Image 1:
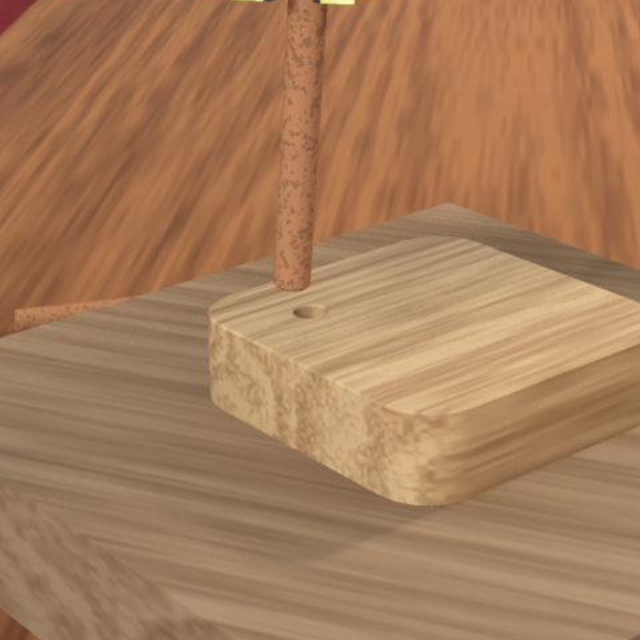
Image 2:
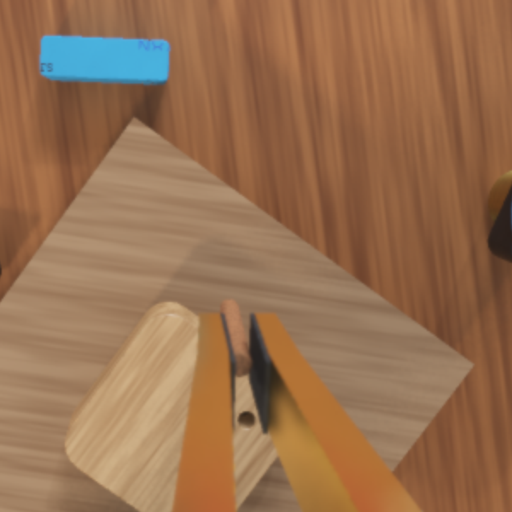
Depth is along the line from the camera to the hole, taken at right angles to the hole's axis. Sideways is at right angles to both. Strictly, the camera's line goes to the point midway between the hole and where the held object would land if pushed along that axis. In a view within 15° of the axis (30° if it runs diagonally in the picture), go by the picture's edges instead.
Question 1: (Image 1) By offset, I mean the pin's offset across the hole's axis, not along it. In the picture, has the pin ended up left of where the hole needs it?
Yes
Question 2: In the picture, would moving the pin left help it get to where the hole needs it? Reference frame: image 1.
No
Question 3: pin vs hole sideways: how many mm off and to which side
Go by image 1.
3.5 mm, left
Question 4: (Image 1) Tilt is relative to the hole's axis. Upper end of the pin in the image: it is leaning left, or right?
right
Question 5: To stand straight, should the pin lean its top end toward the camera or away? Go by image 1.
away
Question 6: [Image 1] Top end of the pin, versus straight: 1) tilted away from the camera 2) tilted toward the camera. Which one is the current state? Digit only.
2
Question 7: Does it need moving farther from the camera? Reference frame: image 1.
Yes.
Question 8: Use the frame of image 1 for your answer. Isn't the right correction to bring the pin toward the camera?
No
